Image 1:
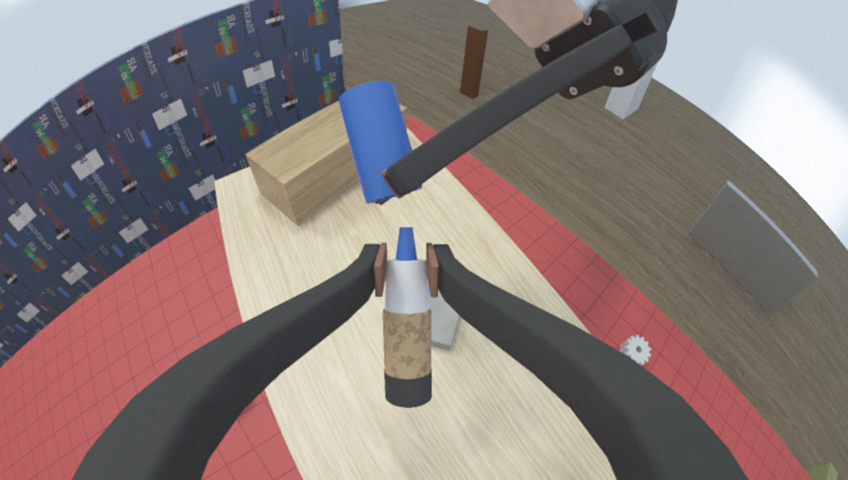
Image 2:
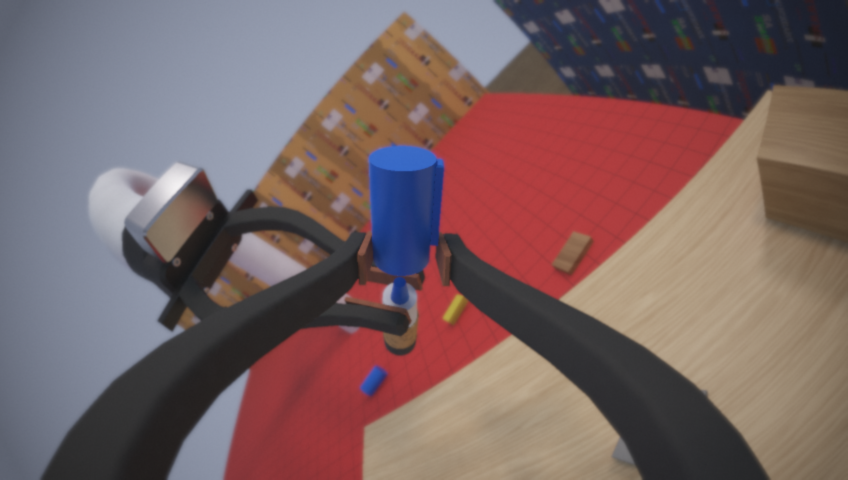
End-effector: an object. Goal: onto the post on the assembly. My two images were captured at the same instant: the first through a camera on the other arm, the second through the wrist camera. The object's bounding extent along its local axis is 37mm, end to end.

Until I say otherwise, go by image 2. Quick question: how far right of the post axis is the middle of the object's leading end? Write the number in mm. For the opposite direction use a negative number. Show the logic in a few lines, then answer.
Leading end at [401, 257], post at [399, 282]
Gap along the axis ≈ 10.3 mm
Pushed straight on, it lands at [401, 273]
Its miss has a component of 1.6 px right
Scale that way ≈ 2.68 px/mm
Offset = 1.6 / 2.68 = 0.6 mm
Answer: 0.6
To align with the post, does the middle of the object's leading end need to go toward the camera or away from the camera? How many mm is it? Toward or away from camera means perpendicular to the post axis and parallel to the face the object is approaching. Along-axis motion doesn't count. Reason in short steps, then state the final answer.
Image 2: leading end at [401, 257], post at [399, 282]
Image 1: leading end at [394, 196], post at [406, 227]
Let g be the gap along the axis, d the offset away from image 2's camera, and s the offset to the right in image 2
s ≈ 0.6 mm
In image 2 it looks 8.6 mm out along the axis: 0.51 g + 0.86 d = 8.6
In image 1 it looks 10.3 mm out along the axis: 1.0 g + 0.01 d - 0.03 s = 10.3
Solving: g = 10.3 mm, d = 3.9 mm
Answer: 3.9 mm toward
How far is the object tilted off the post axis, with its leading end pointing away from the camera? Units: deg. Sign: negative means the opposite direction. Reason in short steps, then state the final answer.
Leading end at [401, 257]
30 mm back along its center line: [402, 180]
If it were straight, that would be at [402, 196]
The difference has a component of 19.8 px away from the camera
At about 2.36 px/mm, that's 19.8 / 2.36 = 8.4 mm
Its back end leans asin(8.4 / 30) = 16° that way, so its leading end points toward the camera
Answer: -16
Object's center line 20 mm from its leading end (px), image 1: [378, 139]
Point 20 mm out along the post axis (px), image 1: [406, 168]
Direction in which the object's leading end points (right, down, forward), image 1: [0.27, 0.96, 0.11]
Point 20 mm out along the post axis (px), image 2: [399, 250]
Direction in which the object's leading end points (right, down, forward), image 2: [-0.04, 0.81, 0.59]
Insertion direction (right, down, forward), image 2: [-0.06, 0.61, 0.79]
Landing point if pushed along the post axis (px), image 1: [394, 227]
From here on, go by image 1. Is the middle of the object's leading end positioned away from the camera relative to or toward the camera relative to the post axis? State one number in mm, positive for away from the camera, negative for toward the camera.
-0.6
